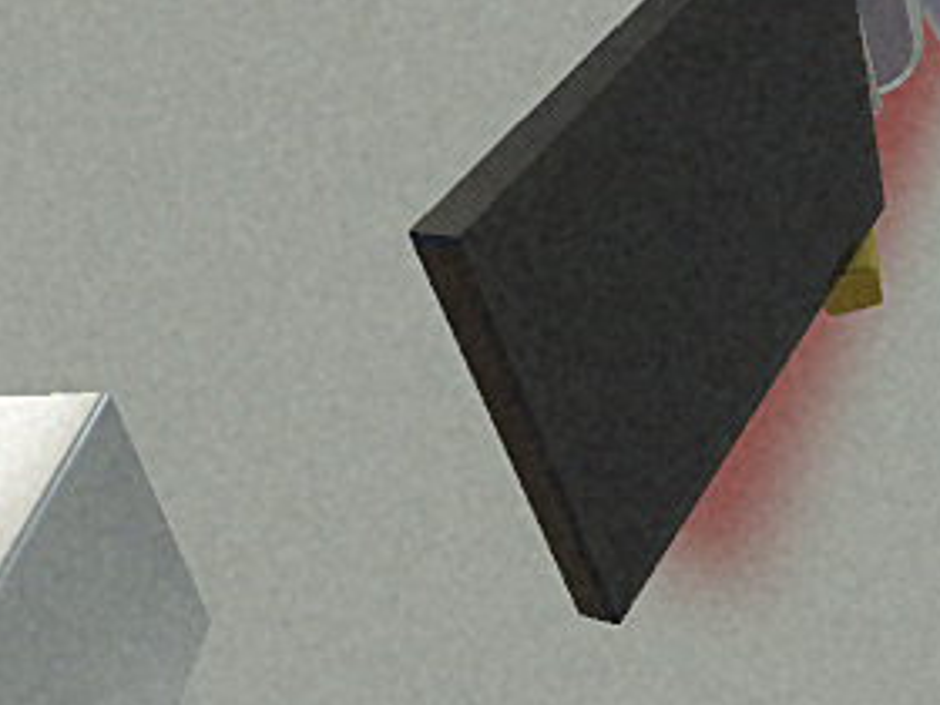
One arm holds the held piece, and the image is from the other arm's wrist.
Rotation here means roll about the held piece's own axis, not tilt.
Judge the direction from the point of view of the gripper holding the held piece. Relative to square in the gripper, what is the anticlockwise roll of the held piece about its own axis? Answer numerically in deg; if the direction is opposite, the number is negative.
+6

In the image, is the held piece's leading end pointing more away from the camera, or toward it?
toward

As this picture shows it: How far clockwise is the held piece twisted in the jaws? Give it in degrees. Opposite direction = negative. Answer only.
+6

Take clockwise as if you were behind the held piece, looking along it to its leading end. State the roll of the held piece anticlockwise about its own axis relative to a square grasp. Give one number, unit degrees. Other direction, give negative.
+6

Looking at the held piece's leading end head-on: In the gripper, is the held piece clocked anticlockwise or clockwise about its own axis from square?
clockwise
